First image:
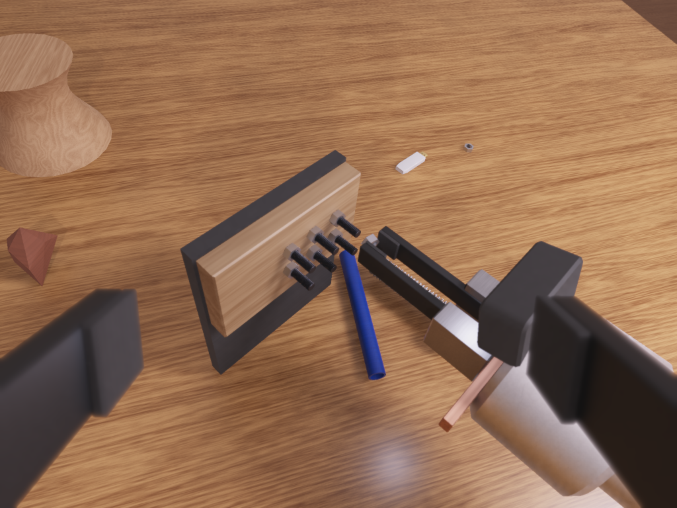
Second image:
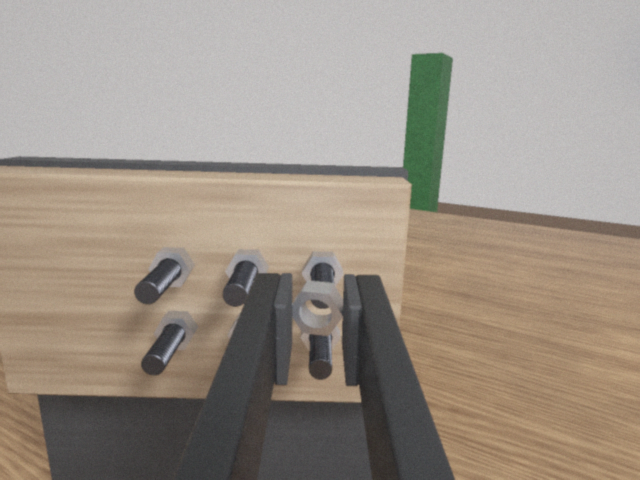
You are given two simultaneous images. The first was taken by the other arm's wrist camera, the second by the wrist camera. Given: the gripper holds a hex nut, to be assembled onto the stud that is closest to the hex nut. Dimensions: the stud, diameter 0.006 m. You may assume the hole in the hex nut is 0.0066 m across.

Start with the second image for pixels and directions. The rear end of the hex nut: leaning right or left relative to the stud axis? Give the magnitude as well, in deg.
Left, 11°
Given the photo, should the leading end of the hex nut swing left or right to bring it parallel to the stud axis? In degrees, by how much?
Left, 11°
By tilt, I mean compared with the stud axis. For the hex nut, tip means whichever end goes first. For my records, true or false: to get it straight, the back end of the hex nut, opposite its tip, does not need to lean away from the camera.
True
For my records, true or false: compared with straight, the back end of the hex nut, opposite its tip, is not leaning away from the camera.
False
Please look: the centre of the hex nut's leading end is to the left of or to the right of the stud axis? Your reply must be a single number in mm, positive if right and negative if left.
-0.5
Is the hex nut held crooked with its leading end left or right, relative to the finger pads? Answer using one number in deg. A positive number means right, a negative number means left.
11
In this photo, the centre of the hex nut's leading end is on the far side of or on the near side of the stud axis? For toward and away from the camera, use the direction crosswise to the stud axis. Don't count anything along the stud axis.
Near side
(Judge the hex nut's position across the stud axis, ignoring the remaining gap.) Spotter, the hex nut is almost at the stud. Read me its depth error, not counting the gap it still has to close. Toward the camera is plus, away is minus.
+2.8 mm
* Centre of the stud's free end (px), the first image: (358, 234)
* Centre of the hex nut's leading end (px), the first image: (367, 239)
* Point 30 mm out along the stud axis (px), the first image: (394, 262)
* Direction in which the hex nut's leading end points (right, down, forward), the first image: [-0.57, -0.73, 0.38]
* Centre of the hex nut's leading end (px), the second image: (320, 301)
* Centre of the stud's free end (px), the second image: (322, 298)
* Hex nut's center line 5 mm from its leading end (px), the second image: (315, 313)
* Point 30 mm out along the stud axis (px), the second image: (323, 371)
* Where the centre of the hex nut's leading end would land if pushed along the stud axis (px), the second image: (320, 286)
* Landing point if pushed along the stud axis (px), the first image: (358, 232)
